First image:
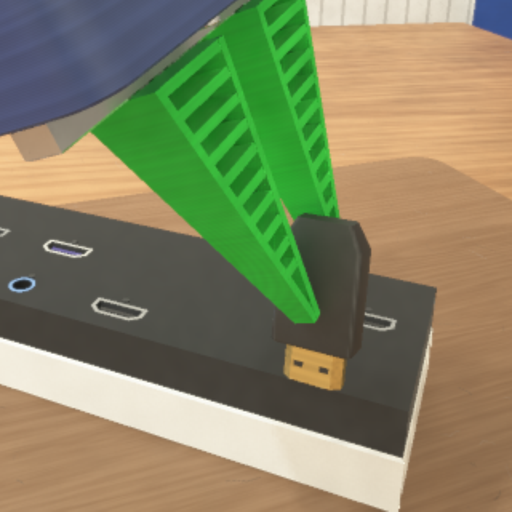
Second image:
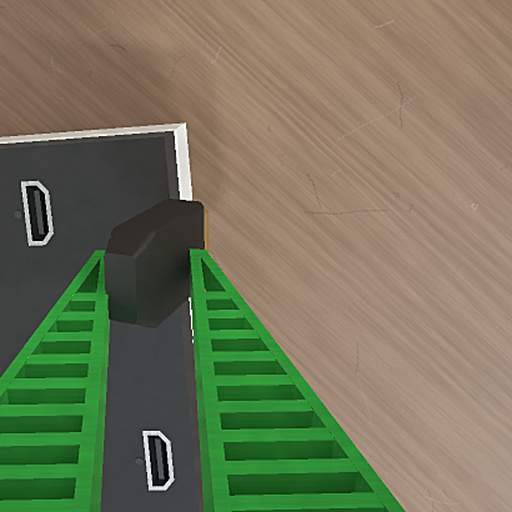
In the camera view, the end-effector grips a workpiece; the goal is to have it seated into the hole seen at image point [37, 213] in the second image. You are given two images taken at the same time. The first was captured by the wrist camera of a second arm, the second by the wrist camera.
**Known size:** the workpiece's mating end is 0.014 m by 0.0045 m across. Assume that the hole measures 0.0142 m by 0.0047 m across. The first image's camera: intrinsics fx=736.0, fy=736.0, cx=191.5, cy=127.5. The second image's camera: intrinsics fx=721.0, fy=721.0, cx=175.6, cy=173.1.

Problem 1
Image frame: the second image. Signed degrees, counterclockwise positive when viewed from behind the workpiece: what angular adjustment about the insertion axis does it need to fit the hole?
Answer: +5
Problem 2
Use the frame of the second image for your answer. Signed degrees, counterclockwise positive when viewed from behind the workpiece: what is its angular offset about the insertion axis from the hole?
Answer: -5
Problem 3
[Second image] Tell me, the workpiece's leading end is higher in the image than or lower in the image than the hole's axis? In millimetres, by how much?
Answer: 1 mm lower
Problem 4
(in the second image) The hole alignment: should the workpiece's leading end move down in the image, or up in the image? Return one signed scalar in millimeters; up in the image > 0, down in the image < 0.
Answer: 1
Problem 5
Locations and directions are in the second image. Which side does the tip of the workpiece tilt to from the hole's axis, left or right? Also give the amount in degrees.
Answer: 14° right
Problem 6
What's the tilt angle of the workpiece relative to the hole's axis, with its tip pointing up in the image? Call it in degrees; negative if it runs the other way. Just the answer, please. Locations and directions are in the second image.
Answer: 3
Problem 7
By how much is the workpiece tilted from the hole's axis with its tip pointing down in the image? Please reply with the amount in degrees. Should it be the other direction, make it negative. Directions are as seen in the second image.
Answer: -3
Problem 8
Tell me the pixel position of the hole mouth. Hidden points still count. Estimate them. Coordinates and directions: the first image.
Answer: [365, 319]
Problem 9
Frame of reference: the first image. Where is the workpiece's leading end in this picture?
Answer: [312, 381]
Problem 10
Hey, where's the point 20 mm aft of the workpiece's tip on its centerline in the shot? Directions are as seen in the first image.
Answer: [320, 298]
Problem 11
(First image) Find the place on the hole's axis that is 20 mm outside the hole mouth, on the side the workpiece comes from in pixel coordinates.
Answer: [371, 257]
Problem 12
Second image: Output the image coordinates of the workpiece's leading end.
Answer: [200, 231]
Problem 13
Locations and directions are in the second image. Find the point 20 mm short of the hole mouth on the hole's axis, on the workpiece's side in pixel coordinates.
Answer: [6, 232]
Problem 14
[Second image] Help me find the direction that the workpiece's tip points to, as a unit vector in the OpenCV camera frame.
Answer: [0.41, -0.20, 0.89]
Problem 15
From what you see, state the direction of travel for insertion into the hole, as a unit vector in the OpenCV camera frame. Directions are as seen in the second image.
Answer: [0.17, -0.16, 0.97]
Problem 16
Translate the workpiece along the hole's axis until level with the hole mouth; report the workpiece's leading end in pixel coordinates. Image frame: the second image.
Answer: [204, 224]
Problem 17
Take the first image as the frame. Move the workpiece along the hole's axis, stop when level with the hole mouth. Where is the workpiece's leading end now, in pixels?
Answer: [310, 406]
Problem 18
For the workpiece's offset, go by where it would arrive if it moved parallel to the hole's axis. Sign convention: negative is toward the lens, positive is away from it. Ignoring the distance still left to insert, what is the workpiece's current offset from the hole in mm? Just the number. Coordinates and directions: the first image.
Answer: -40
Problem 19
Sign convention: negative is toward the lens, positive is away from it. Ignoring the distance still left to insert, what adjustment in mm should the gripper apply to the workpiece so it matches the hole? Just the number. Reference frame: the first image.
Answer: 40
